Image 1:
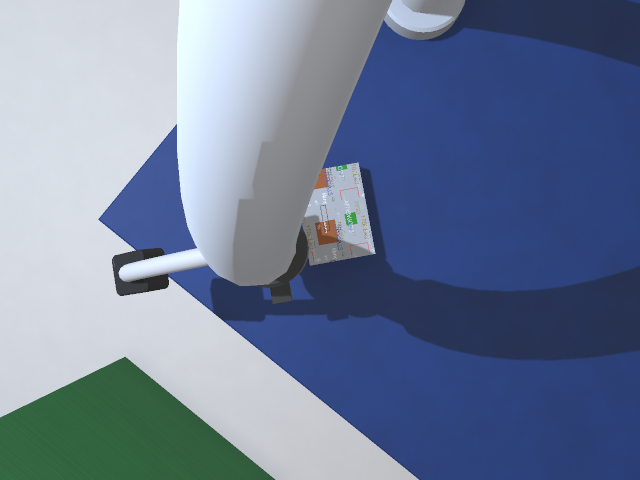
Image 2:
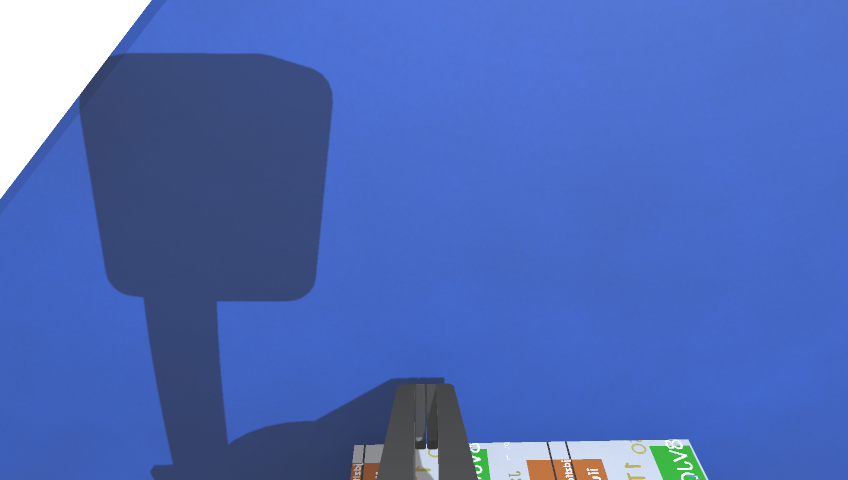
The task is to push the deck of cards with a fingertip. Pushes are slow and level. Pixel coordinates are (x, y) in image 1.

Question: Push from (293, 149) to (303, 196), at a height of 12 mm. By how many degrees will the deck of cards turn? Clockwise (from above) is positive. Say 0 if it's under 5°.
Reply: -15
